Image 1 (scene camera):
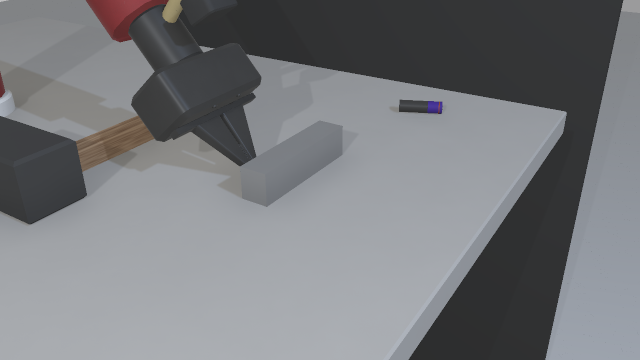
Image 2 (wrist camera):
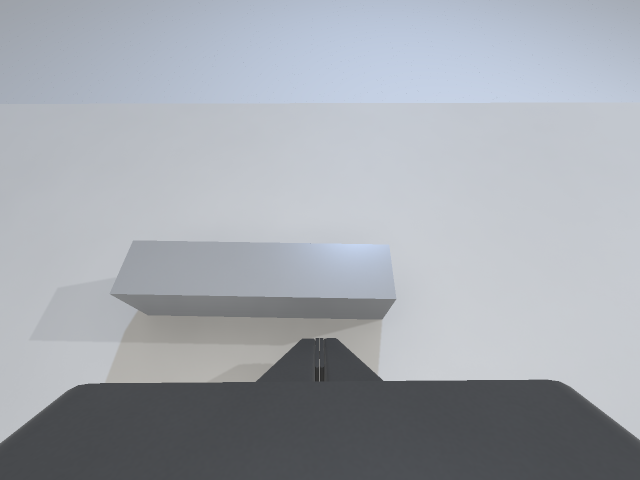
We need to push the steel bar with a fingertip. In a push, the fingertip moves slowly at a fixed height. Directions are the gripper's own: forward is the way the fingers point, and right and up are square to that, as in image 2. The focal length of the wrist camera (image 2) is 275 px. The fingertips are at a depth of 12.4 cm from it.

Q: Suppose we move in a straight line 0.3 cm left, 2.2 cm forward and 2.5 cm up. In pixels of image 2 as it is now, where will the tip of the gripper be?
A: (312, 276)

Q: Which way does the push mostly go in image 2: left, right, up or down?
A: up

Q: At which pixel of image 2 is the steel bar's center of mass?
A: (262, 281)

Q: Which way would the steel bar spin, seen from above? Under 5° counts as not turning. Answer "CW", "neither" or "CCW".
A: CCW
